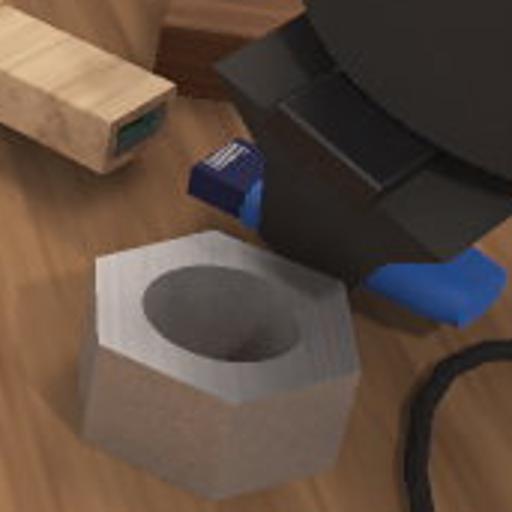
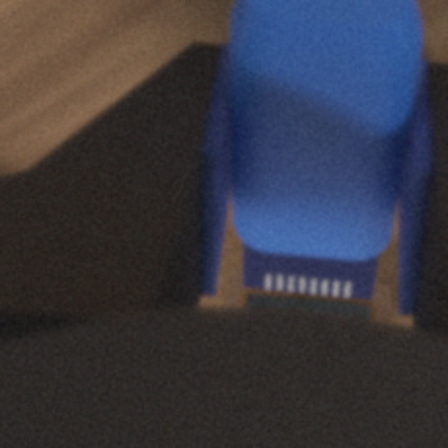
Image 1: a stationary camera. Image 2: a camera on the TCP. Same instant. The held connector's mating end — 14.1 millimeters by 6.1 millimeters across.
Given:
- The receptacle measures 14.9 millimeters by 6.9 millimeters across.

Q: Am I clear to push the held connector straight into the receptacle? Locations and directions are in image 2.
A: Yes. It's lined up and straight, so guide it straight in.
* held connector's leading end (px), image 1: (212, 164)
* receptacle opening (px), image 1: (139, 129)
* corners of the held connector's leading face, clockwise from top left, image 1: (191, 165), (238, 136), (232, 163), (185, 193)
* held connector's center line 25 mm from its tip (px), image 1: (335, 225)
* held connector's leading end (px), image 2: (309, 267)
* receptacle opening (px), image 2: (306, 326)
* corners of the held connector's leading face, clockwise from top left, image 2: (248, 234), (374, 246), (372, 300), (242, 288)
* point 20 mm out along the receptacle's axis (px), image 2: (312, 248)
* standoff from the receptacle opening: 15.5 mm
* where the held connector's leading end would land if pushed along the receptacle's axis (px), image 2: (305, 326)
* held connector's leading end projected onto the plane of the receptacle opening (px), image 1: (140, 129)

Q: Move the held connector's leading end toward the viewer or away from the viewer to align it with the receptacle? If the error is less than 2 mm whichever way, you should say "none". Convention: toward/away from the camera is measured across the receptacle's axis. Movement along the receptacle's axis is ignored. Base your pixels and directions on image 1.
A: none
